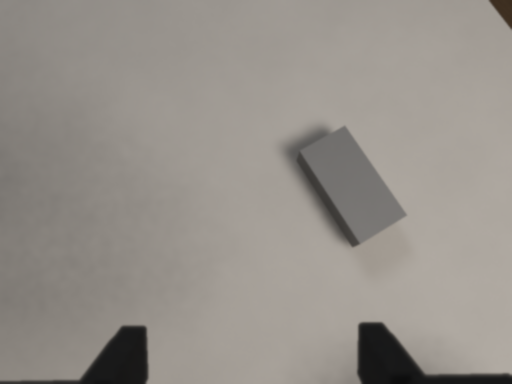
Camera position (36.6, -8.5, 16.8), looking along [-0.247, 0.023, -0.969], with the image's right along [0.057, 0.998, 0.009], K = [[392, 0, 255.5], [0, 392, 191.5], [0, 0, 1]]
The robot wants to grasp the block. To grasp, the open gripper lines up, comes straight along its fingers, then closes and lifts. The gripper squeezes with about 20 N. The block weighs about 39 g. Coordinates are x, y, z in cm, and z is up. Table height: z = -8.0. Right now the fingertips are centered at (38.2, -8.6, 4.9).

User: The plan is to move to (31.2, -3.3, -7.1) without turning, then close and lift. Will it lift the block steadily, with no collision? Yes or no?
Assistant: No

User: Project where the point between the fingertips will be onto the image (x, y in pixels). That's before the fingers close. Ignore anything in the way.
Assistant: (330, 197)

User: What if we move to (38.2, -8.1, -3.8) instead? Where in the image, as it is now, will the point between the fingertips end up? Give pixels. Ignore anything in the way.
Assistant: (262, 324)

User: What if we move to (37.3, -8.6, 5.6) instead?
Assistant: (251, 317)
